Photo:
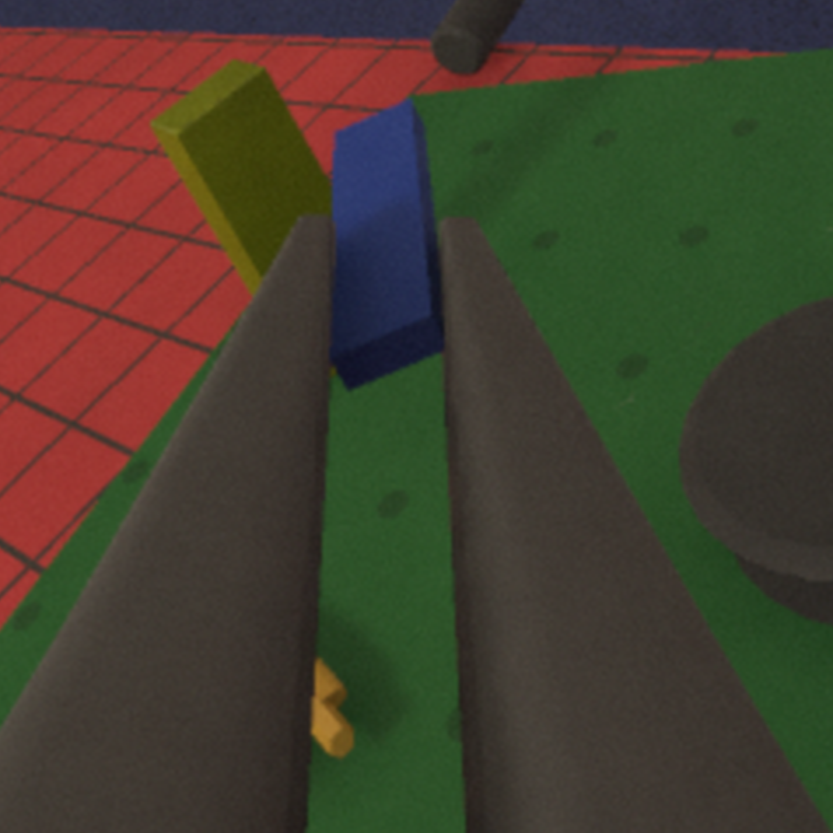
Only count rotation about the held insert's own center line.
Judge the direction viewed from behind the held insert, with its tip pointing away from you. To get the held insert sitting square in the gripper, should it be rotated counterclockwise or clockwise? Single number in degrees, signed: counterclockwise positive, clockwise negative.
-26
